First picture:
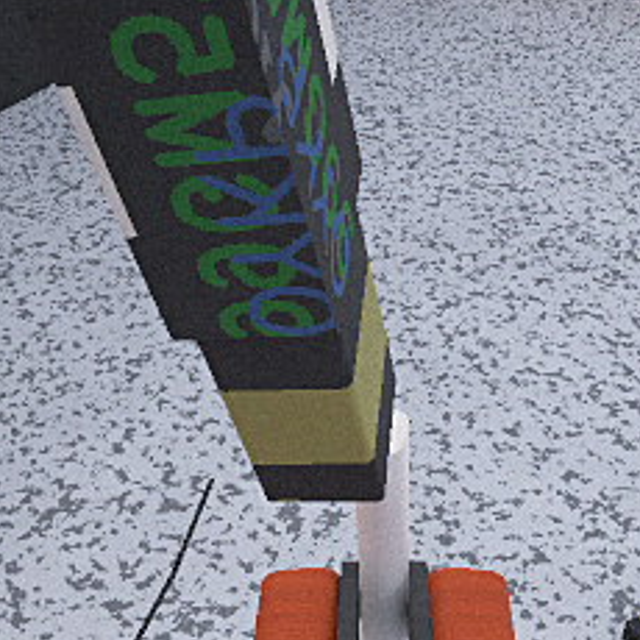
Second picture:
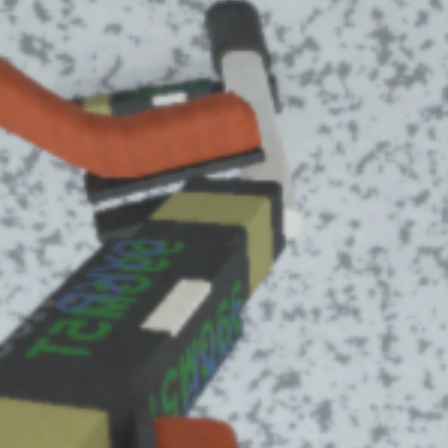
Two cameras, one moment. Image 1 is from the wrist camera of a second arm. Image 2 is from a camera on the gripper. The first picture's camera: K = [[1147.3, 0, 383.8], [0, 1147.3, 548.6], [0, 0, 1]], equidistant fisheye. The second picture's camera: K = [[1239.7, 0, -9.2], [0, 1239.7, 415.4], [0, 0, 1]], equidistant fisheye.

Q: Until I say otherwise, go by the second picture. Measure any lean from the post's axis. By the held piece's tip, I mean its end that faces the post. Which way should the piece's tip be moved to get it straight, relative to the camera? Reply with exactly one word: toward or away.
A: toward

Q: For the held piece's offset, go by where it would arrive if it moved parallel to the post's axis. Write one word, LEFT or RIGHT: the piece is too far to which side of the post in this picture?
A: LEFT

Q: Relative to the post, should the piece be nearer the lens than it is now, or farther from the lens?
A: Farther

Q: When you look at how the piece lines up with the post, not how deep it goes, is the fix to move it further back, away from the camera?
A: Yes

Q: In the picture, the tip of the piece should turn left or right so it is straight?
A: left

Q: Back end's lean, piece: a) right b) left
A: b
